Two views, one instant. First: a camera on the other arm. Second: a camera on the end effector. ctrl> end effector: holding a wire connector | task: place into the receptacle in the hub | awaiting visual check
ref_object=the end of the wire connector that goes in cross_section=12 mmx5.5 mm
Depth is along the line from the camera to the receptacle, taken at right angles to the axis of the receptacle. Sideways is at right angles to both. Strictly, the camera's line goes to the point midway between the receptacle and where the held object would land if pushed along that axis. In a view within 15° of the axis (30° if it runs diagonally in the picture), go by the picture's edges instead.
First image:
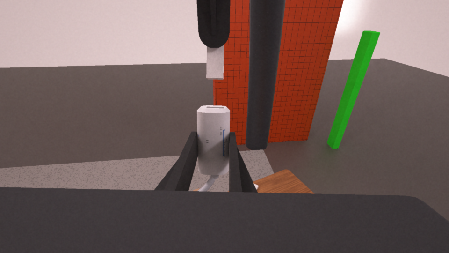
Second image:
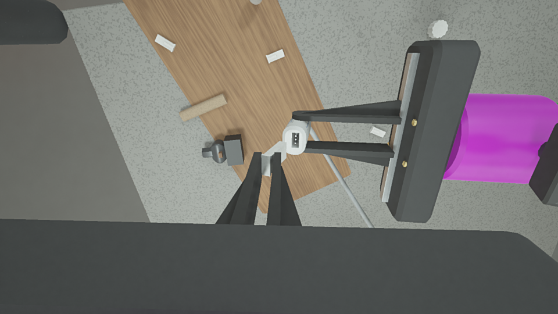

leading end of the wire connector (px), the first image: (214, 79)
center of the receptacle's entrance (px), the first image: (215, 107)
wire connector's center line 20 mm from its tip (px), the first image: (215, 50)
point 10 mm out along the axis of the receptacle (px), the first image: (215, 93)
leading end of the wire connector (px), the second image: (282, 149)
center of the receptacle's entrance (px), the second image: (295, 140)
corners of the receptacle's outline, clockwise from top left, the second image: (291, 132), (299, 133), (298, 148), (291, 147)
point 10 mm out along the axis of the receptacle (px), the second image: (293, 144)
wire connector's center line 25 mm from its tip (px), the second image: (268, 162)
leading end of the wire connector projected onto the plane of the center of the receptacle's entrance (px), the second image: (287, 140)
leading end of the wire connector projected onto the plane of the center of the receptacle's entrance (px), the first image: (214, 106)
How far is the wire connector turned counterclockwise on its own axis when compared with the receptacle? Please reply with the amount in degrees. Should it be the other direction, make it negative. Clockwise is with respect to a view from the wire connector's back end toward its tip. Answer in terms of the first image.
0
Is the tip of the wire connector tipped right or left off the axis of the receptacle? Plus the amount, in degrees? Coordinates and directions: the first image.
left, 1°
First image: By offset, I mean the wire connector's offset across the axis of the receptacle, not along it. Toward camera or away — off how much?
6.1 mm away from the camera.
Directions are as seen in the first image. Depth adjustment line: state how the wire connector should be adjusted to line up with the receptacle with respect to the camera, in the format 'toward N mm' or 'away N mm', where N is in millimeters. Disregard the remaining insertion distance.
toward 6.1 mm
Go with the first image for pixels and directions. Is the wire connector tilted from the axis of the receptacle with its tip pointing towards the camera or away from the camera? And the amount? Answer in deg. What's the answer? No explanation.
towards, 10°
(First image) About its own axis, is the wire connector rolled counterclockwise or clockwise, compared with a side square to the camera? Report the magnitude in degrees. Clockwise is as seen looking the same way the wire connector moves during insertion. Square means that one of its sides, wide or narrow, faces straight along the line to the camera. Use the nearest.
Unclear from this view: somewhere between 14° clockwise and 14° counterclockwise. A closer look or another angle would help.
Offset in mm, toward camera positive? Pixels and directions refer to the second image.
-2.7 mm
